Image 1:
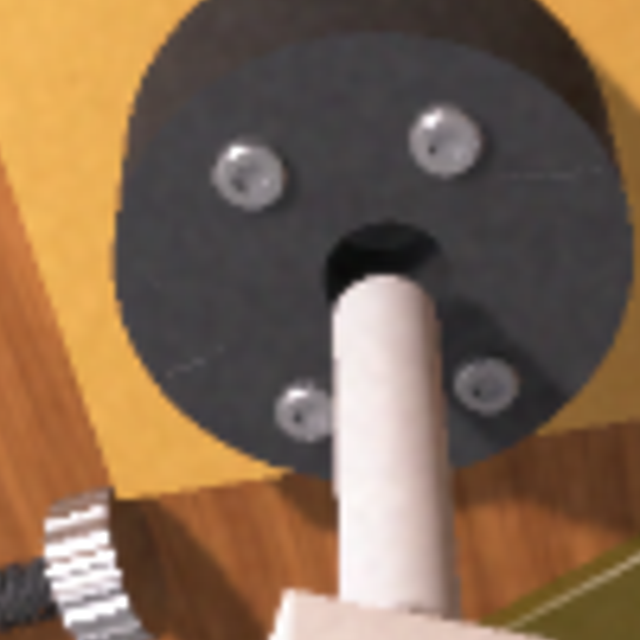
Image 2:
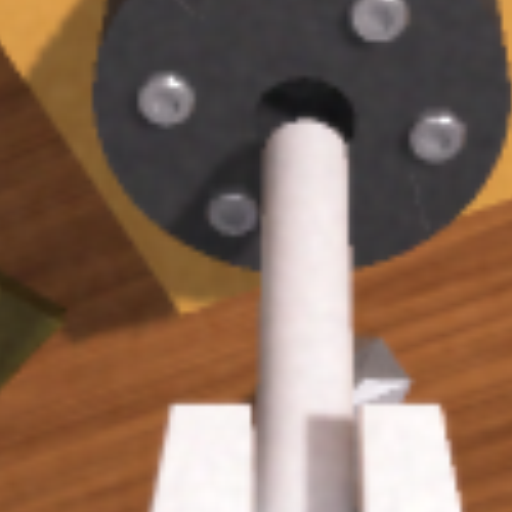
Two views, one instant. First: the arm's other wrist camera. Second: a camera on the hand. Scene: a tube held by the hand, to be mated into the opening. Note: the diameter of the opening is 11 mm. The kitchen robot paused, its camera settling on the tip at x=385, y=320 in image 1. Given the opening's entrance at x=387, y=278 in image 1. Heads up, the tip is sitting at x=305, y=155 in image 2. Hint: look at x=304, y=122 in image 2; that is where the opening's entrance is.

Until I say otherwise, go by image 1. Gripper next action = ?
It's lined up and straight, so push it straight in.
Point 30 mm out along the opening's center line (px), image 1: x=400, y=501
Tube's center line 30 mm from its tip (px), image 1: x=398, y=557
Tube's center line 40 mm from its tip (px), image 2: x=305, y=429
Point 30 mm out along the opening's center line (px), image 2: x=304, y=306
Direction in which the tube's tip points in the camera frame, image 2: [0.00, -0.72, 0.70]
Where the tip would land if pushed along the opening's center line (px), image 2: x=305, y=118
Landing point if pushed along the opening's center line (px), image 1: x=382, y=276

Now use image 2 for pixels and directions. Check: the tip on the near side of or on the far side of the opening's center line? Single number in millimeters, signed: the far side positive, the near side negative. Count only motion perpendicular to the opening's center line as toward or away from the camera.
-0.4
